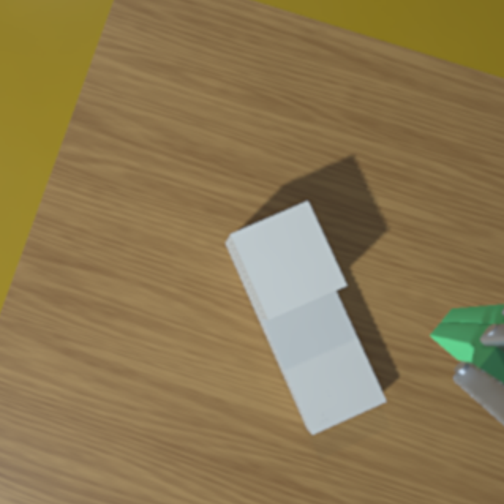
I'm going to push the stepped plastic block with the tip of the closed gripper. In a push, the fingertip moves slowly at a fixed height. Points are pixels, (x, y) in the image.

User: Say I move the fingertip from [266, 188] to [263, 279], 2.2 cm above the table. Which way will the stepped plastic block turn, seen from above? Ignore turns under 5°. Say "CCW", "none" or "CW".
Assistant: CCW
